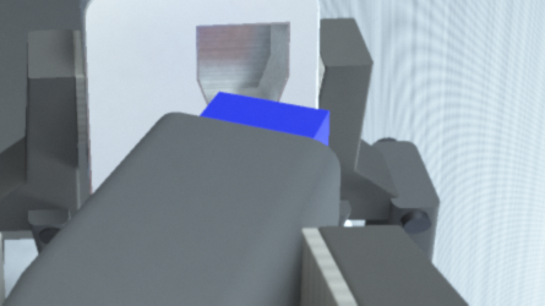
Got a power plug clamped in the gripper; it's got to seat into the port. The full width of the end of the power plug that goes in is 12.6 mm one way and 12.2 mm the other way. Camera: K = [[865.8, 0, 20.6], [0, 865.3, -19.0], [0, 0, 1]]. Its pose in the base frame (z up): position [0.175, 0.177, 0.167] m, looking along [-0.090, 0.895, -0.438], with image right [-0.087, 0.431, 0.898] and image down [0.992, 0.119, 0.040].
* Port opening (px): (242,69)
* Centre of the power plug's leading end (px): (272,149)
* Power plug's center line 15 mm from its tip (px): (227,221)
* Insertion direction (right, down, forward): [0.04, -0.22, 0.97]
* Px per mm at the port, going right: 7.0
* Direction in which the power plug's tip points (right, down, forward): [0.53, -0.33, 0.78]
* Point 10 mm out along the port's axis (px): (258,93)
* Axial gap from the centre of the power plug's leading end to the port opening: 28 mm
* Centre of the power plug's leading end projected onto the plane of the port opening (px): (225,70)
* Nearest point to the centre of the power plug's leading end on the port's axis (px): (295,147)
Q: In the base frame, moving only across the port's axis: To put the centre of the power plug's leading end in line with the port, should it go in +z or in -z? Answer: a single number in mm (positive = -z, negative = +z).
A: -2
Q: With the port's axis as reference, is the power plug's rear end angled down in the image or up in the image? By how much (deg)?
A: 8° down
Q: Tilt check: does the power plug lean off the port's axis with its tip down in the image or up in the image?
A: Up
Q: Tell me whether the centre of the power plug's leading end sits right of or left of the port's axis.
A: Left
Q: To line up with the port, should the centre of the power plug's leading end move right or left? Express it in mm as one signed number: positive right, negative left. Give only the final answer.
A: +3
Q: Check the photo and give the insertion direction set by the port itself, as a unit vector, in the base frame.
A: [-0.31, 0.86, -0.40]
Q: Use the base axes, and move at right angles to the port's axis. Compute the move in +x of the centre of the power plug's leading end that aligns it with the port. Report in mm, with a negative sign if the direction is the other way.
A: 0
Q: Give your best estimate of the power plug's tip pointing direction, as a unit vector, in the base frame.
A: [-0.44, 0.89, 0.12]
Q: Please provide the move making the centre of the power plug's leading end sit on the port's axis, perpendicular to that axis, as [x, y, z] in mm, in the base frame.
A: [-0.4, 0.9, 2.3]
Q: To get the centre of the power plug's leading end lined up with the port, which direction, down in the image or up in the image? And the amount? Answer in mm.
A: 0 mm
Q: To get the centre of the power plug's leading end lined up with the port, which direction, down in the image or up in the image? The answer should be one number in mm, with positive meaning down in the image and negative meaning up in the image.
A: 0
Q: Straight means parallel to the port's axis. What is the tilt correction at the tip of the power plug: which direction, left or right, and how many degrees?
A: Left, 30°
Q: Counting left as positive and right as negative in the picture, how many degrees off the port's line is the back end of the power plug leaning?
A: 30°
